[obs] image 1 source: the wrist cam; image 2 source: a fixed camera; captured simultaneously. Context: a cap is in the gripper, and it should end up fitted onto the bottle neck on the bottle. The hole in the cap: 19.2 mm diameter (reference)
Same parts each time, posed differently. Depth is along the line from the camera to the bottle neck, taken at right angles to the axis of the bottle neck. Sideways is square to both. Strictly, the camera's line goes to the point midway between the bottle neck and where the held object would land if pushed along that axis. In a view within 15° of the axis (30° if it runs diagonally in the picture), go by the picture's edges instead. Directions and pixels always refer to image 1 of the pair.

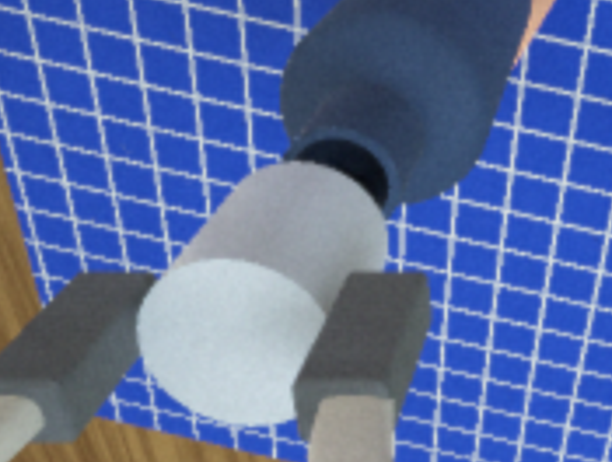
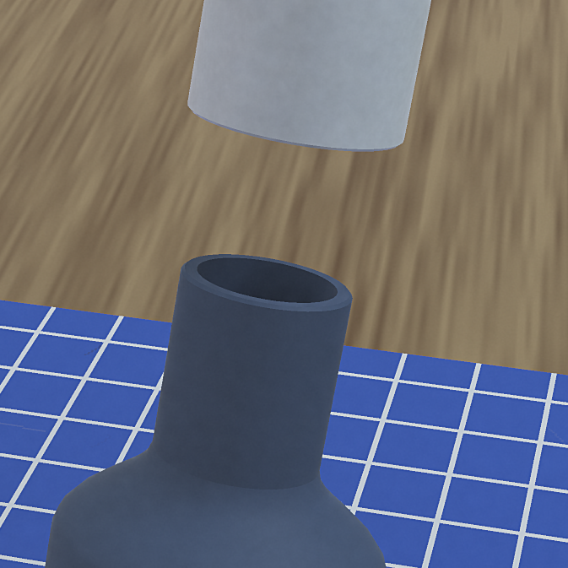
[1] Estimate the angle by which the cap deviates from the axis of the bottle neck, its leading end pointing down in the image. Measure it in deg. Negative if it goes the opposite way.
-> 0

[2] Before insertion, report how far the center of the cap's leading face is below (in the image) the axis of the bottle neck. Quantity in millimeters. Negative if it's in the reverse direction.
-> 0

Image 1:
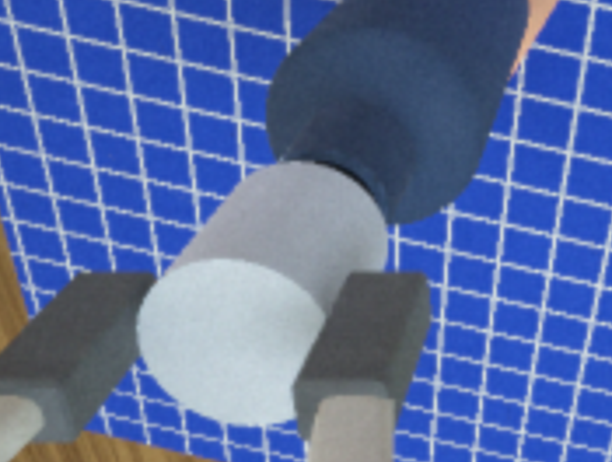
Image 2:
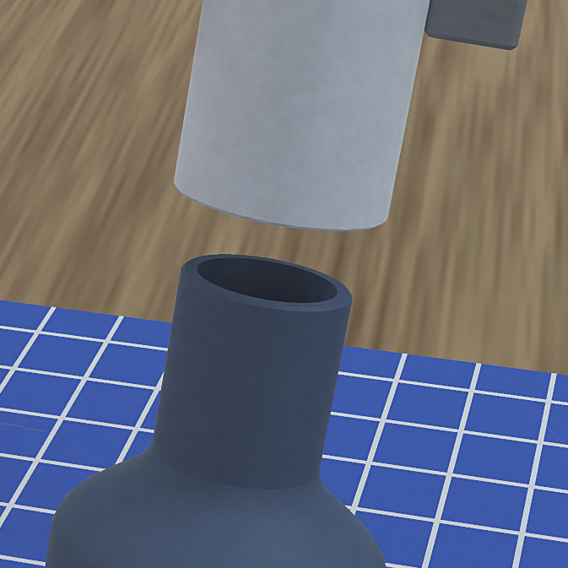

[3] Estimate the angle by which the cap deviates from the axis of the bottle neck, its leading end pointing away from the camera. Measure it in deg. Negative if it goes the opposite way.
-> 0

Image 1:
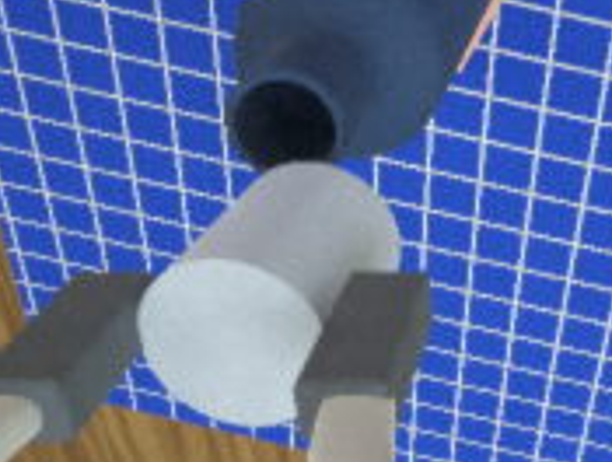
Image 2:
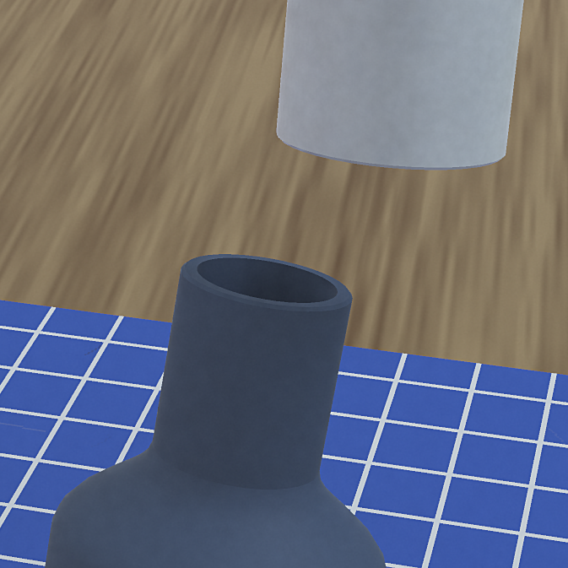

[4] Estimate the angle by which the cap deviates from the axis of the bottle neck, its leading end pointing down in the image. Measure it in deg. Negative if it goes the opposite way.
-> 0

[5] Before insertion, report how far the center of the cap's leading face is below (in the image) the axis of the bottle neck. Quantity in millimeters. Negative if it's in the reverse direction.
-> 8

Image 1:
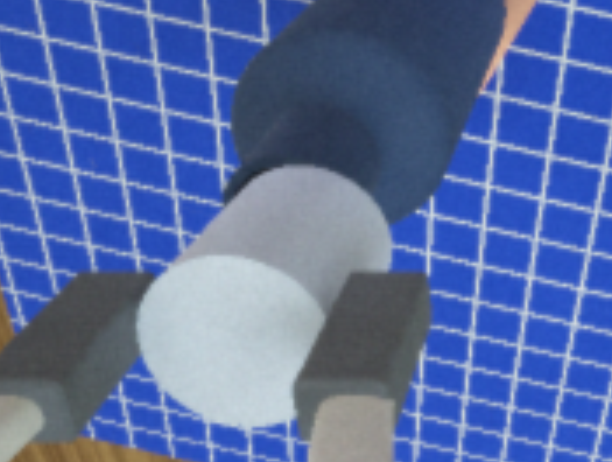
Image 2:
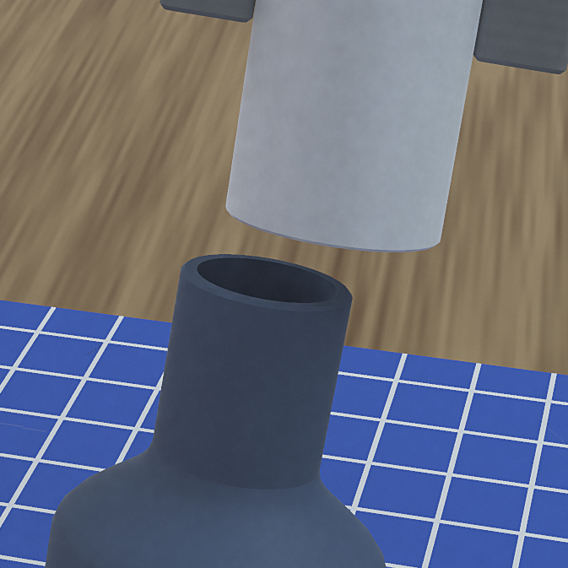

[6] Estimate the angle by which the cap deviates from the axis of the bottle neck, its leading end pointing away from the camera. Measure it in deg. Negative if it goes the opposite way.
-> 1

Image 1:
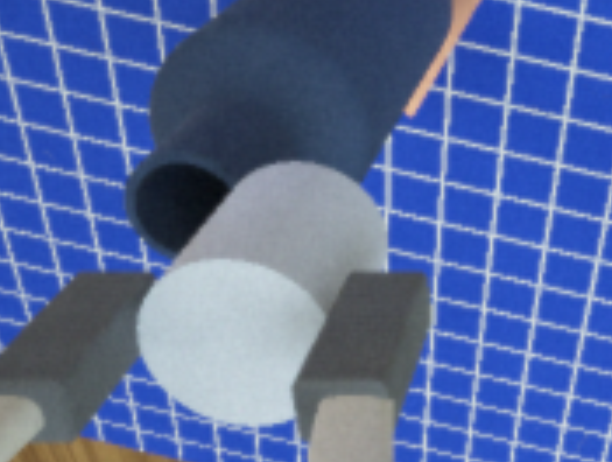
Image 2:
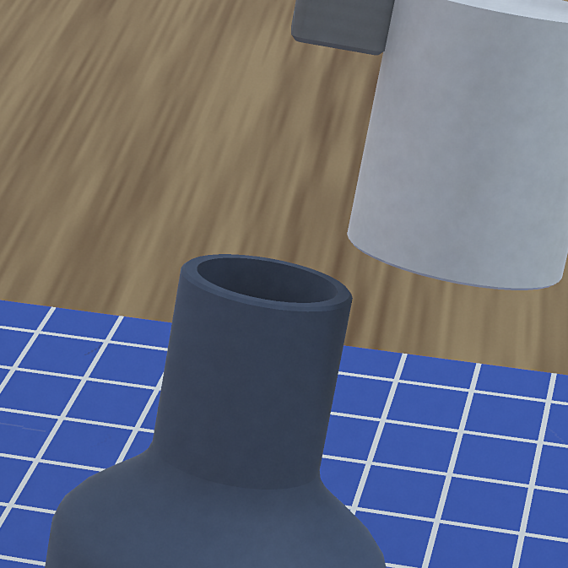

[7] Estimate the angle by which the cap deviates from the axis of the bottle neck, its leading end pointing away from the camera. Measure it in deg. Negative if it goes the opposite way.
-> 1

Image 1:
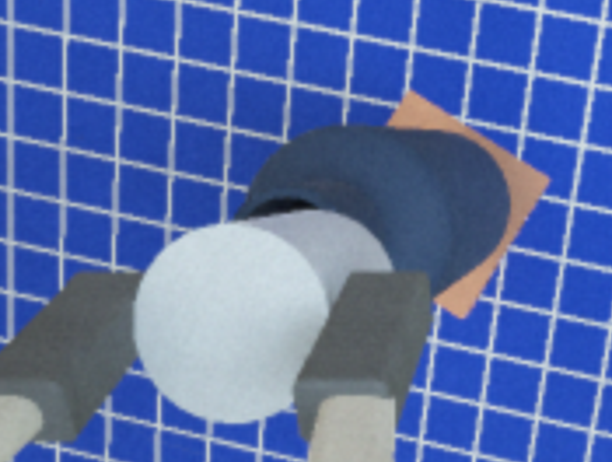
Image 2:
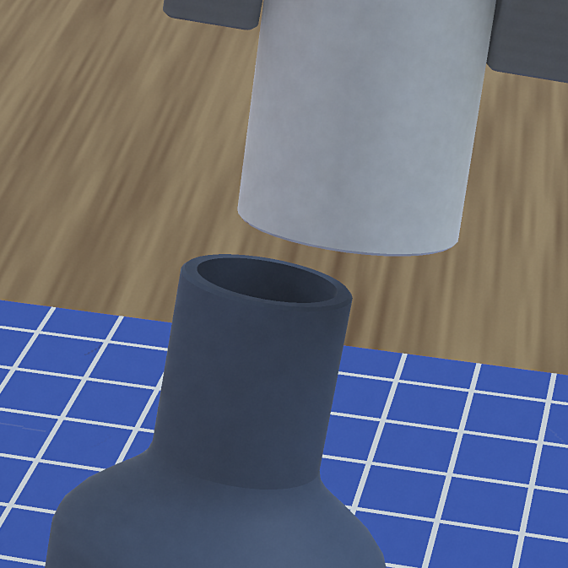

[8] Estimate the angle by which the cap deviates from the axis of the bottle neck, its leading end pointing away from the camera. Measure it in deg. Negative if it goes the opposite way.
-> -2

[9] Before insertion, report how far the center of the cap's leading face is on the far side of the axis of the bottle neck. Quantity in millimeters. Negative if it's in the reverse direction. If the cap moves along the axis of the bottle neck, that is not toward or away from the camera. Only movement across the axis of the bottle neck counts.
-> -5
